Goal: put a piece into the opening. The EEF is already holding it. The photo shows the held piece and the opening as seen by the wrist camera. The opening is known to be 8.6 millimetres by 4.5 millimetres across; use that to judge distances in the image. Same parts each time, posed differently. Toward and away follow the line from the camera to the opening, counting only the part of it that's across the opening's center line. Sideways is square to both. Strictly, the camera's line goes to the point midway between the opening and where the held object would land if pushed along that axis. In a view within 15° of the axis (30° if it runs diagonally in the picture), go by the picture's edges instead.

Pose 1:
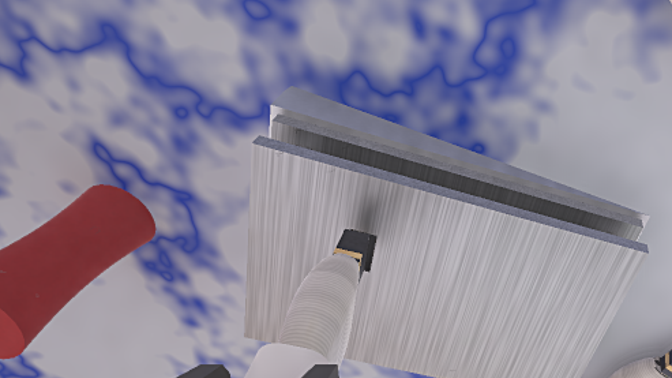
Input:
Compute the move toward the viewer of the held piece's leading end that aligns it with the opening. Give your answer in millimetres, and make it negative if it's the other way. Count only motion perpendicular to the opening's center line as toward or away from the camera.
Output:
-3.5

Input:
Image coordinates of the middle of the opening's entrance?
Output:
[360, 251]

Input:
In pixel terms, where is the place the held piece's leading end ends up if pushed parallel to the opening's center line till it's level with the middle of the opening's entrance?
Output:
[361, 235]

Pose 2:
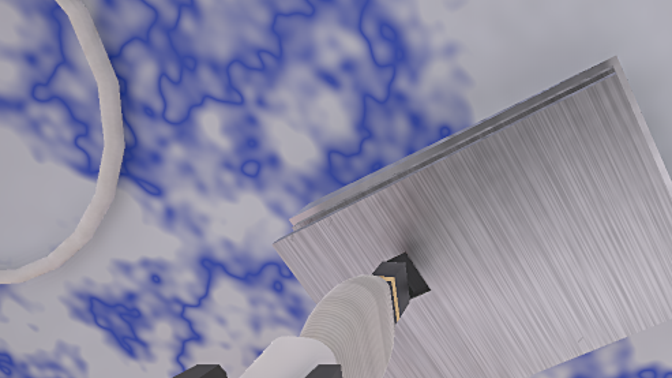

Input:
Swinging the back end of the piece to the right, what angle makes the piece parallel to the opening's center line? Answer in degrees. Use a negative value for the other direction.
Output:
3

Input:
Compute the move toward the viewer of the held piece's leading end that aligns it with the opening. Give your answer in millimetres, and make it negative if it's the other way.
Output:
-0.8

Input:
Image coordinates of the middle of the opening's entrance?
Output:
[407, 276]

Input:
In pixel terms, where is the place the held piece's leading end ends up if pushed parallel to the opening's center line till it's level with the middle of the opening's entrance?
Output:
[403, 270]

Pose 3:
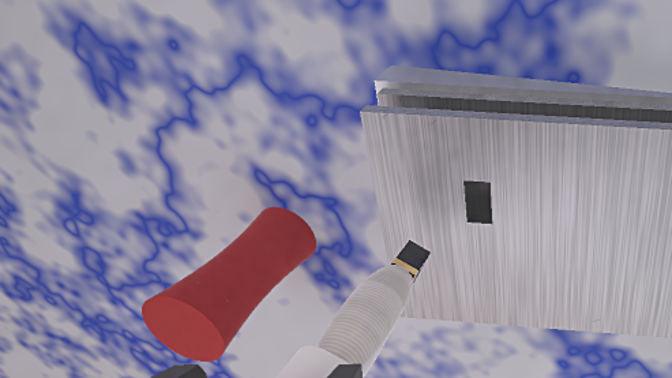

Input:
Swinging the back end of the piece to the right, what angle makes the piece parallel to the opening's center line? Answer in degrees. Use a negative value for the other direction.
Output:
7

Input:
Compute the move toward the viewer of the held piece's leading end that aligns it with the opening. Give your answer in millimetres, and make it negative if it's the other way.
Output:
9.6

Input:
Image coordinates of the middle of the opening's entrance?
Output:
[478, 202]

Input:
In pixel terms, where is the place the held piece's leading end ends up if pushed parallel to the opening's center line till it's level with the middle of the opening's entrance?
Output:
[429, 227]

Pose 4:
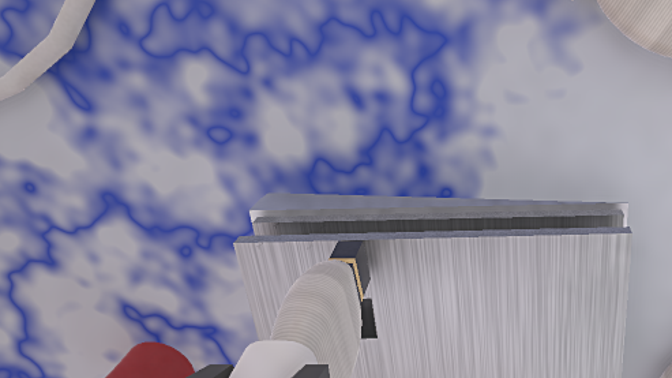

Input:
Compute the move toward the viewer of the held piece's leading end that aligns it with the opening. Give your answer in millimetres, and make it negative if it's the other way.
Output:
-12.1

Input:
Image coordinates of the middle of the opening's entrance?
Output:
[361, 319]

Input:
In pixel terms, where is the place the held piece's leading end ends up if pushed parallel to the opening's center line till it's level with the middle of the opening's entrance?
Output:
[356, 256]

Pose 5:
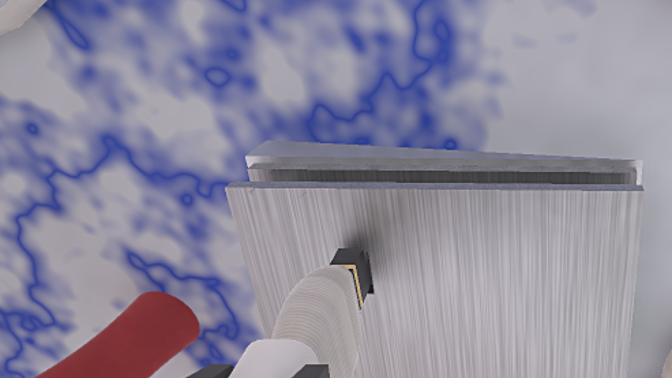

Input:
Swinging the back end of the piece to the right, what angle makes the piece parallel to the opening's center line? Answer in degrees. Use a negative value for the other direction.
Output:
-2

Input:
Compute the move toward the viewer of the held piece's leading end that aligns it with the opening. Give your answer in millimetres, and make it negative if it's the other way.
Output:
-1.3

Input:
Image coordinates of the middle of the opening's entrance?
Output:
[357, 273]

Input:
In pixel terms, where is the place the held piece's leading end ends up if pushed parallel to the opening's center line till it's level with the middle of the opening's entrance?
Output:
[355, 265]
